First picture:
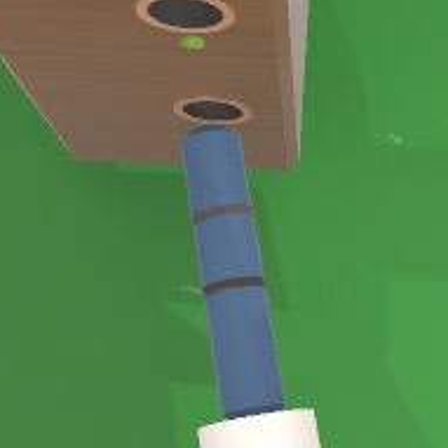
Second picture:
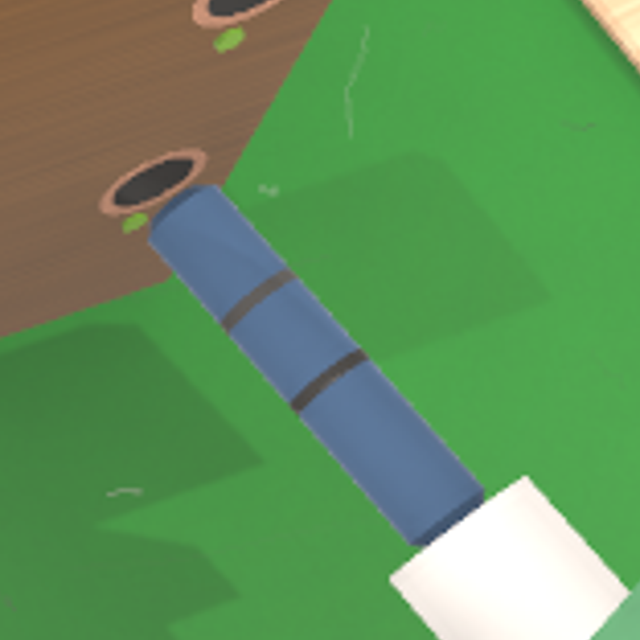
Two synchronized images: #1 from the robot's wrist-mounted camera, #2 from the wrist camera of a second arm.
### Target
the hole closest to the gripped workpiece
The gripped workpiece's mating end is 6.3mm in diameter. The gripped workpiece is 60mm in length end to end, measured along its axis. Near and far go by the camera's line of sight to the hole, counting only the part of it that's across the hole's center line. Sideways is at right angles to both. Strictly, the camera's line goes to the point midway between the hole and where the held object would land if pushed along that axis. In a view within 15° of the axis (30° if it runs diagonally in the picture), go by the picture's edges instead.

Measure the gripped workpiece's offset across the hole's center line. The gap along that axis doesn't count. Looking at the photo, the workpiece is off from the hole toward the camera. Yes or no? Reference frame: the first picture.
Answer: Yes
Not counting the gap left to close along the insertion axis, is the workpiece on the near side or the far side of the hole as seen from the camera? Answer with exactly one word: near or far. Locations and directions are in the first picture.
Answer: near
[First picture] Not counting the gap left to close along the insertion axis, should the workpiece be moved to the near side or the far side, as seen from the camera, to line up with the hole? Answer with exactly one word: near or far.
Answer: far
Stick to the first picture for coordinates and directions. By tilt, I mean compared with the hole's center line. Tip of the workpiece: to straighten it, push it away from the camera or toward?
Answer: Toward
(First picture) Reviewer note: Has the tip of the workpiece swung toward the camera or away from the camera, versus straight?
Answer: The tip has swung 1.7° away from the camera.
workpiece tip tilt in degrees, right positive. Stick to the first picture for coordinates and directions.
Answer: -13.5
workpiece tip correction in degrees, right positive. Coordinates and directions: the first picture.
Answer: 13.5
